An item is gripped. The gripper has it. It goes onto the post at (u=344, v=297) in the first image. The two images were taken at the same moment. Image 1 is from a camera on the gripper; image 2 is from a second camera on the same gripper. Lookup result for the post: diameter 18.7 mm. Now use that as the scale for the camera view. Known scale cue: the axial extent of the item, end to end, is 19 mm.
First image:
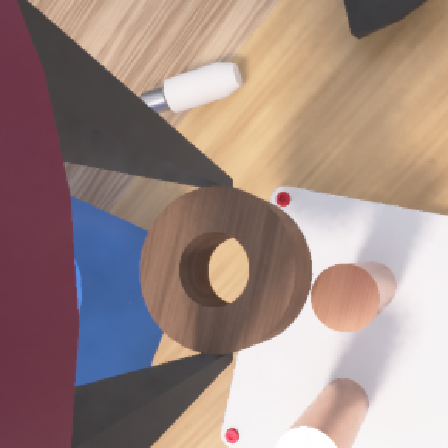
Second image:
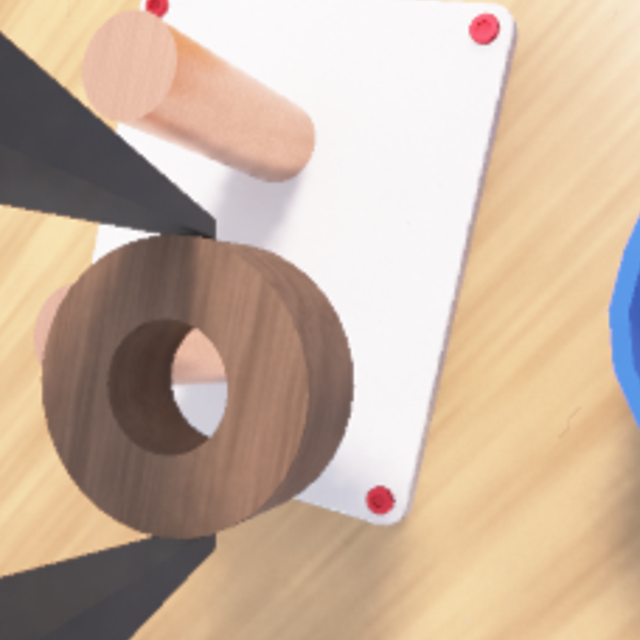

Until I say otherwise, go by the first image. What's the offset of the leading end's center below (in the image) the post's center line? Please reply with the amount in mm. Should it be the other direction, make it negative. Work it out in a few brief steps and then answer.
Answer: Leading end at (239, 270), post at (344, 297)
Gap along the axis ≈ 2.2 mm
Pushed straight on, it lands at (241, 270)
Its miss has a component of 25.3 px up in the image
Scale that way ≈ 3.57 px/mm
Offset = 25.3 / 3.57 = 7.1 mm
=> -7.1

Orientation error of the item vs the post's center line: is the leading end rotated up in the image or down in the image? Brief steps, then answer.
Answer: Leading end at (239, 270)
10 mm back along its center line: (226, 270)
If it were straight, that would be at (226, 271)
The difference has a component of 1.5 px up in the image
At about 3.73 px/mm, that's 1.5 / 3.73 = 0.4 mm
Its back end leans asin(0.4 / 10) = 2° that way, so its leading end points down in the image
=> down

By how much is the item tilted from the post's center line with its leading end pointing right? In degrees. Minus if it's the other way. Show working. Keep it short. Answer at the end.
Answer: Leading end at (239, 270)
10 mm back along its center line: (226, 270)
If it were straight, that would be at (226, 271)
The difference has a component of 0.0 px right
At about 3.47 px/mm, that's 0.0 / 3.47 = 0.0 mm
Its back end leans asin(0.0 / 10) = 0° that way
=> 0
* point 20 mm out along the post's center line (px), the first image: (330, 304)
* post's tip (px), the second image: (77, 336)
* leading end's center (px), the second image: (225, 379)
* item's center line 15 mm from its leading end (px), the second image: (179, 385)
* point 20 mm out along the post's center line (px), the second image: (3, 334)
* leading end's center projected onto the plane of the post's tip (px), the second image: (231, 379)
